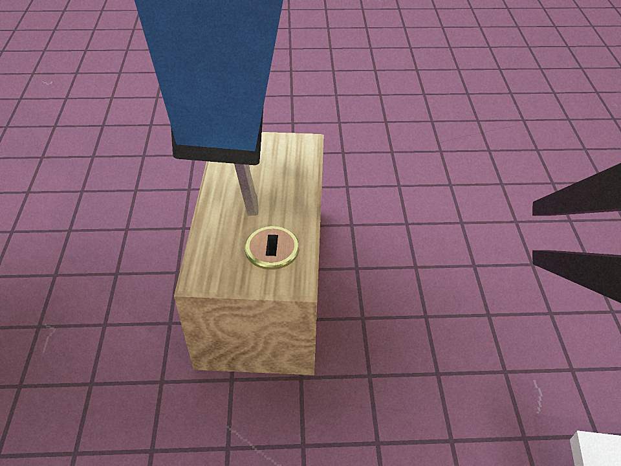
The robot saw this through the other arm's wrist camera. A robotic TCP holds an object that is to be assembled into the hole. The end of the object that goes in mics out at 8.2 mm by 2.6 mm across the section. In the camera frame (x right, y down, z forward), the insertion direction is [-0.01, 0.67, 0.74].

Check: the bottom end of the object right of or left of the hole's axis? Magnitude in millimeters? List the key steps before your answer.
Bottom at (254,212), hole at (271,245)
Gap along the axis ≈ 9.0 mm
Pushed straight in, it lands at (255,231)
Its miss has a component of 15.2 px left
Scale that way ≈ 3.16 px/mm
Offset = 15.2 / 3.16 = 4.8 mm
So: left, 4.8 mm
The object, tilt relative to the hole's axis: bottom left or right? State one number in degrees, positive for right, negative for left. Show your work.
Bottom at (254,212)
10 mm back along its center line: (248,189)
If it were straight, that would be at (252,188)
The difference has a component of 3.7 px left
At about 3.39 px/mm, that's 3.7 / 3.39 = 1.1 mm
Its upper end leans asin(1.1 / 10) = 6° that way, so its bottom points right
So: 6
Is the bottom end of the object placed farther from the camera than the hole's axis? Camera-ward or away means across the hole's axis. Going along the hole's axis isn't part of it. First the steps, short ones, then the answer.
Bottom at (254,212), hole at (271,245)
Gap along the axis ≈ 9.0 mm
Pushed straight in, it lands at (255,231)
Its miss has a component of 14.5 px farther from the camera
Scale that way ≈ 2.35 px/mm
Offset = 14.5 / 2.35 = 6.2 mm
So: yes
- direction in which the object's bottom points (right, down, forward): [0.09, 0.64, 0.76]
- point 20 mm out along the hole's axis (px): (269,199)
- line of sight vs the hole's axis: 41°
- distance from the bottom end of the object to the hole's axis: 7.8 mm
